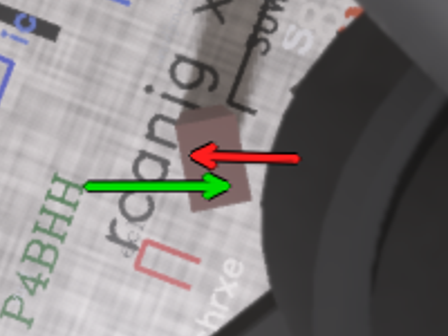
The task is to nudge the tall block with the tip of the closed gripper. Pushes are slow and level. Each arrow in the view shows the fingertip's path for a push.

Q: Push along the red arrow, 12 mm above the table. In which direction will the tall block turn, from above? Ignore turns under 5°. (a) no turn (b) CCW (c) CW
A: c
